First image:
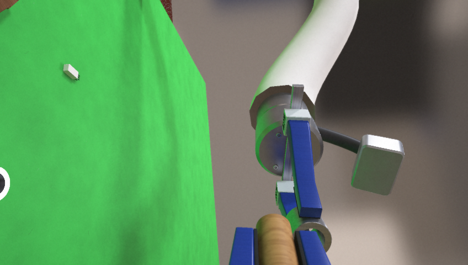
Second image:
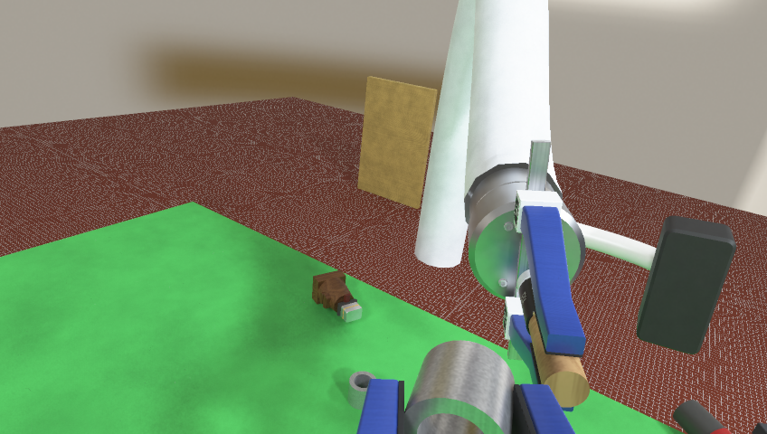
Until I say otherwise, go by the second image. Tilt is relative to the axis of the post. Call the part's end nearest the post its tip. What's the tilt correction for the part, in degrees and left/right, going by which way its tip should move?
8.4° left
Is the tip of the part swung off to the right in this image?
Yes.
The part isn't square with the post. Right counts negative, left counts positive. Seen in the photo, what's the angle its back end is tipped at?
8.4°
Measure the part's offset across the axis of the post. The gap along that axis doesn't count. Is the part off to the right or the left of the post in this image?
The left
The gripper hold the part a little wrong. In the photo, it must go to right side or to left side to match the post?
Right side
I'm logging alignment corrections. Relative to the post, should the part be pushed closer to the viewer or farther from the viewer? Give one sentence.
It should be pushed farther from the viewer.
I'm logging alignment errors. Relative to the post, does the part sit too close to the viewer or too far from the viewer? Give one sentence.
It sits too close to the viewer.
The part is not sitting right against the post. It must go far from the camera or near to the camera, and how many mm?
Far from the camera, by 34.2 mm.
